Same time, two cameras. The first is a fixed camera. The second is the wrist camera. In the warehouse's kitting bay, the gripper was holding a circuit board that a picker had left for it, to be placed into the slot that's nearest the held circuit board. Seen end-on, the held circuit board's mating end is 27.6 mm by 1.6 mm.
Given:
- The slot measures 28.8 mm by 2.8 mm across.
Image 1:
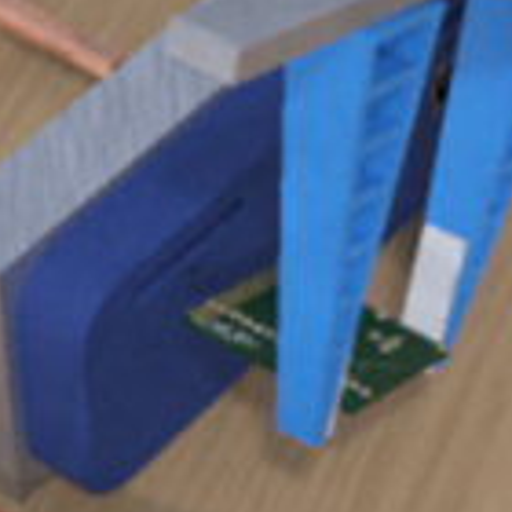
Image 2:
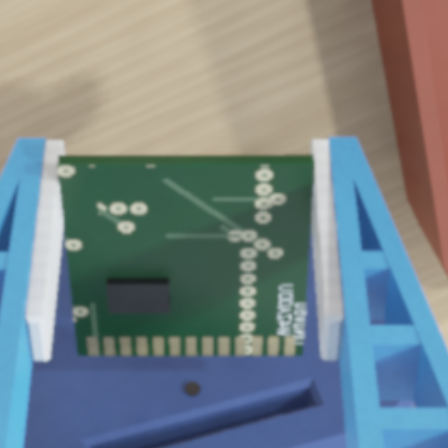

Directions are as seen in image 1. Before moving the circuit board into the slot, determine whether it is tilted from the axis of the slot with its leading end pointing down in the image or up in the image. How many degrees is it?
0 degrees

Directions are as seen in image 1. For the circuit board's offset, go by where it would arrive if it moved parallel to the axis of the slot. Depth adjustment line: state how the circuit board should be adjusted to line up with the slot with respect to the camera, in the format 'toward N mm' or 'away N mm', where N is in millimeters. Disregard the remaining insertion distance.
toward 4 mm

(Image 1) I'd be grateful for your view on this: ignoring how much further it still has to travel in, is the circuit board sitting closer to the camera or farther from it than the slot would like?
farther

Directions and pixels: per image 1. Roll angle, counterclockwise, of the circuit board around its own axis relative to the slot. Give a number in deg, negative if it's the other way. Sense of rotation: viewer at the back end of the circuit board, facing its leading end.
-17

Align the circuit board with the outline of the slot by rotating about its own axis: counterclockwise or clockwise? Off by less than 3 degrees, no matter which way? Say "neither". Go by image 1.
counterclockwise
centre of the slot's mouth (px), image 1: (193, 247)
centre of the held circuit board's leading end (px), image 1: (231, 290)
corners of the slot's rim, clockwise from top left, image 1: (136, 290), (247, 193), (247, 206), (137, 303)
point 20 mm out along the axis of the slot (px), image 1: (291, 299)
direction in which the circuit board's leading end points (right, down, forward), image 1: [-0.79, -0.46, 0.41]
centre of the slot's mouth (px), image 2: (204, 422)
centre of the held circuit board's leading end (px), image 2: (190, 351)
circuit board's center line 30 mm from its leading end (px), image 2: (186, 186)
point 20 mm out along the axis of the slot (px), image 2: (203, 322)
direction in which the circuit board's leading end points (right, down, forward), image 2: [0.01, 0.76, 0.65]
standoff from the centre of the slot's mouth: 8 mm
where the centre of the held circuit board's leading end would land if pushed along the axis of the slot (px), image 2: (190, 387)
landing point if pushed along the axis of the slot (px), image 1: (194, 270)
